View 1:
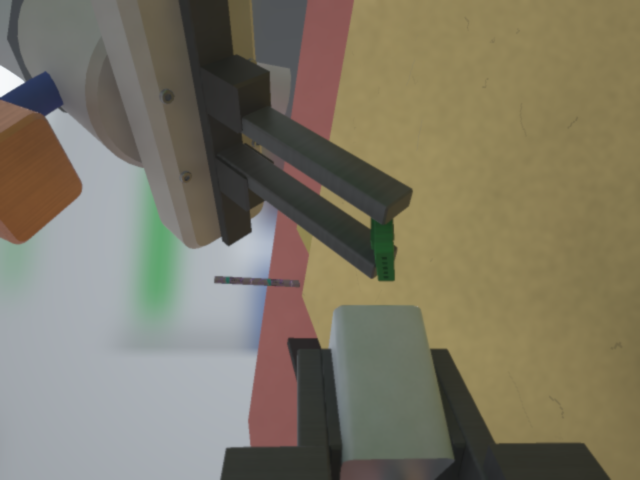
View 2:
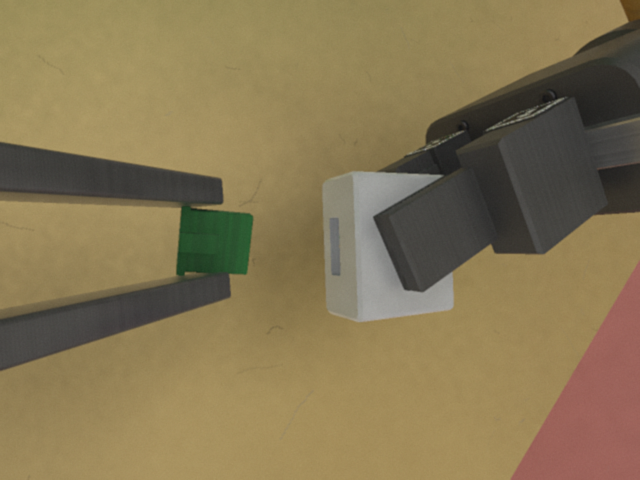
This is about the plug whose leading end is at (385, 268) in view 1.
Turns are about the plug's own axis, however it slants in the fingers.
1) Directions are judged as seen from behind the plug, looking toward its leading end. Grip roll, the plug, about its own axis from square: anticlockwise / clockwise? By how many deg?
Clockwise, 11.9°
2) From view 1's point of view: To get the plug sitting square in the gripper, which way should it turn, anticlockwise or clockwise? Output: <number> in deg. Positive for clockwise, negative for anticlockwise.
11.9
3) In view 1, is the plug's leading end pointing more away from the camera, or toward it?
Toward
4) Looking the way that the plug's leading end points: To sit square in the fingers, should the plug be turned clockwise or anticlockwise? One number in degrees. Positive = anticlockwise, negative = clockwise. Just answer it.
11.9
